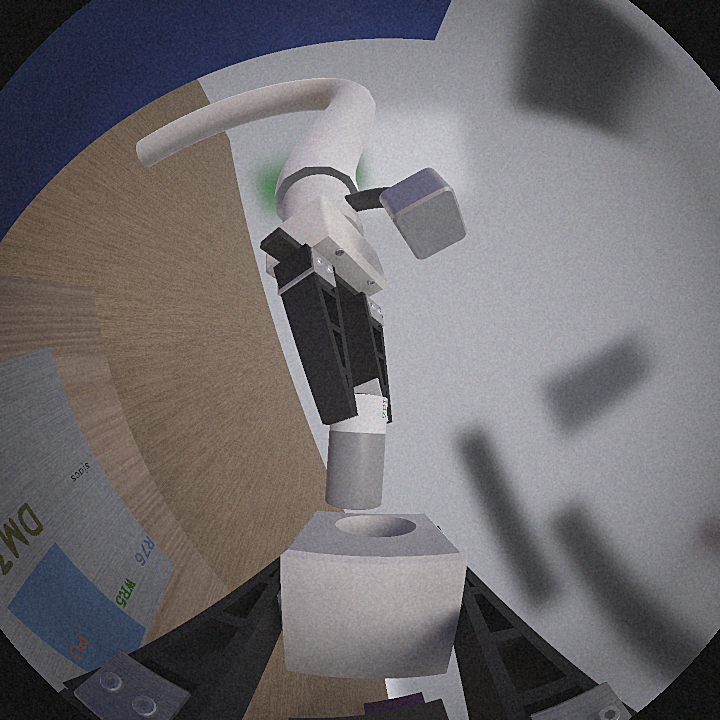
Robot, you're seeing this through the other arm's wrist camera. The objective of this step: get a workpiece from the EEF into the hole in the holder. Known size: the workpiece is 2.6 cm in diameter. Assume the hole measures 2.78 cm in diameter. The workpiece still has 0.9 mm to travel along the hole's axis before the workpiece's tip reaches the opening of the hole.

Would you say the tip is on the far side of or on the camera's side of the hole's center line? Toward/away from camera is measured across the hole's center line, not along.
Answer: far side

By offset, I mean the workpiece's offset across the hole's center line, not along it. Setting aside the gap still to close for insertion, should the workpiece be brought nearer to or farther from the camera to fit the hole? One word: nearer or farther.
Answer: nearer

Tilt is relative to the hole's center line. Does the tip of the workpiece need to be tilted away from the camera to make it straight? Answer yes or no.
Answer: no
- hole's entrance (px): x=375, y=524
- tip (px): x=353, y=502
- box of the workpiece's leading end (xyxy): [324, 495, 381, 510]
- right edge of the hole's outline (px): x=415, y=524
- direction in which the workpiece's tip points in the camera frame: [-0.06, 0.97, -0.24]
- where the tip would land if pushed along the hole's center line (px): x=353, y=504
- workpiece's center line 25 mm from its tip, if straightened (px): x=355, y=450
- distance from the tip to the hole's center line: 35.0 mm
